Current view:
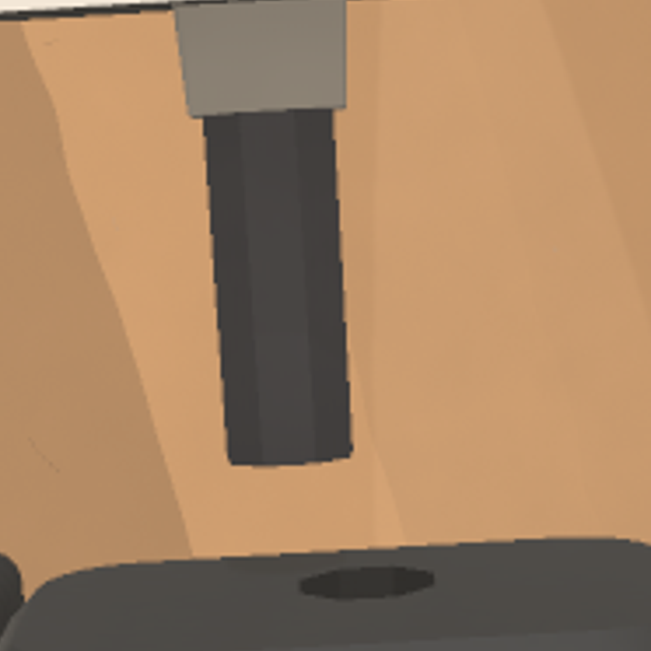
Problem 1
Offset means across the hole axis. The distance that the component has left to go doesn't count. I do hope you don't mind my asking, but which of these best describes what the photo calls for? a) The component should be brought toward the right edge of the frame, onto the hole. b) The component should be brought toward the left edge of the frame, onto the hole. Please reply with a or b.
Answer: a
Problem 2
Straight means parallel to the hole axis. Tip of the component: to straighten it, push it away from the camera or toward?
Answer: Away
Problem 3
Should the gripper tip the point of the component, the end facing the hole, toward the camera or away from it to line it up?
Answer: Away from it
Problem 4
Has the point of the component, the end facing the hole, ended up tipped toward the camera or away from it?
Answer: Toward the camera
